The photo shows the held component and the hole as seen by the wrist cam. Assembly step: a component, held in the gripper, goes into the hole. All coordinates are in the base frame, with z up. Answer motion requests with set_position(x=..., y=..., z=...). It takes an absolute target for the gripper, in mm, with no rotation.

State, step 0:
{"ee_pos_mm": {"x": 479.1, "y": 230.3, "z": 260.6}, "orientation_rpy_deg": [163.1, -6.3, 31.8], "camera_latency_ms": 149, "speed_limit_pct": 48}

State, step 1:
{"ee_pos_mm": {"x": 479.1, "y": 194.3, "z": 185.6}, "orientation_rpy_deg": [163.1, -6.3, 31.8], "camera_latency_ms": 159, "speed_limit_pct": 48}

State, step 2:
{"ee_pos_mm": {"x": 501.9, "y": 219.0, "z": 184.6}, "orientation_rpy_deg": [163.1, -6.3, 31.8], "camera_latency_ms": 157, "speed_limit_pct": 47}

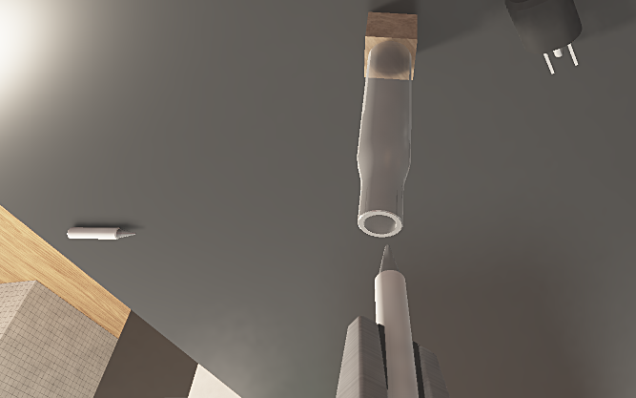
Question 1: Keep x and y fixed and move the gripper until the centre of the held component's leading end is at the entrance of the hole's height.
set_position(x=501.9, y=219.0, z=171.7)
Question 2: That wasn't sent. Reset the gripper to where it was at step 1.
set_position(x=479.1, y=194.3, z=185.6)
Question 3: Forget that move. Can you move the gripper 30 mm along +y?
set_position(x=501.9, y=249.0, z=184.6)
